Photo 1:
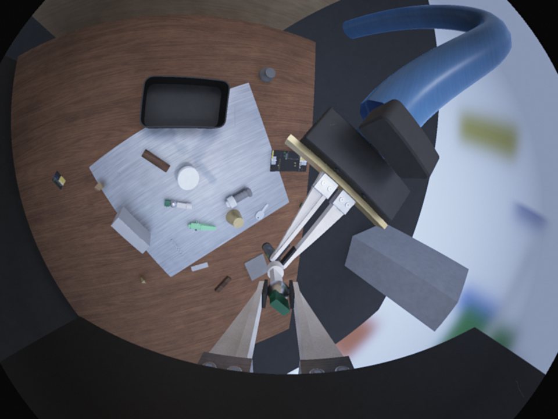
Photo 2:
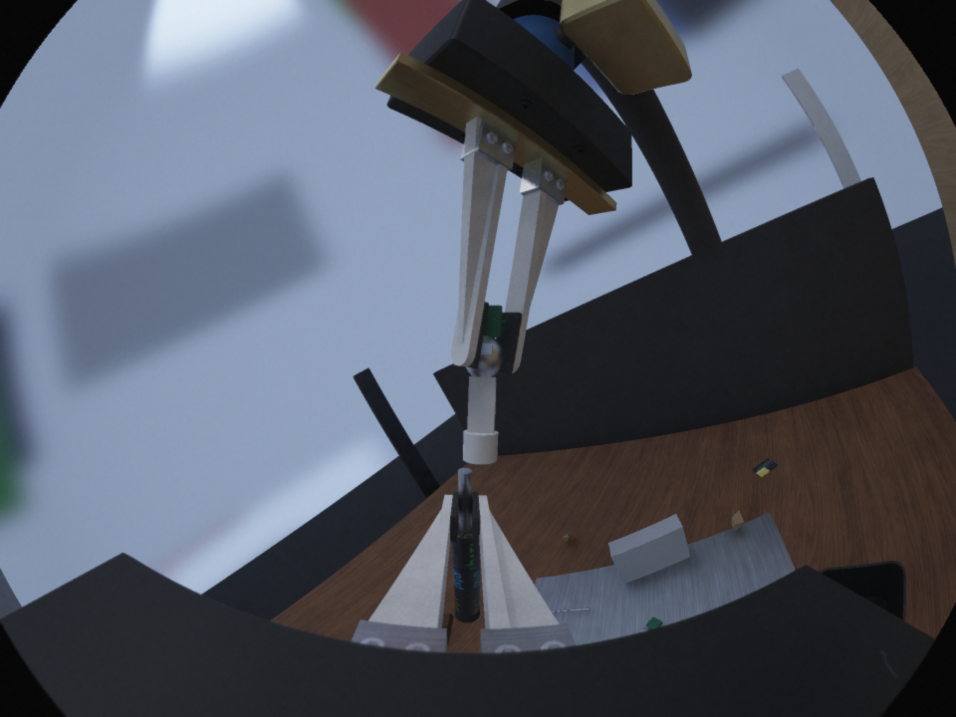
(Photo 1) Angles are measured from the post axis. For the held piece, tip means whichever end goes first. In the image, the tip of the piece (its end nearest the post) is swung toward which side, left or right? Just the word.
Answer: right
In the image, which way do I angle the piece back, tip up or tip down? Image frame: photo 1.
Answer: Tip down
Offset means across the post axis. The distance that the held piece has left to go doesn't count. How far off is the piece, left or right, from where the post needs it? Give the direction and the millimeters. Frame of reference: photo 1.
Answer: 6.1 mm left
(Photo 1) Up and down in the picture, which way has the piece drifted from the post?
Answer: Up
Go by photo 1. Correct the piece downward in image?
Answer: Yes
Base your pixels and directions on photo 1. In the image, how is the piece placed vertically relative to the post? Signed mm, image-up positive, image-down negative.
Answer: +1.5 mm
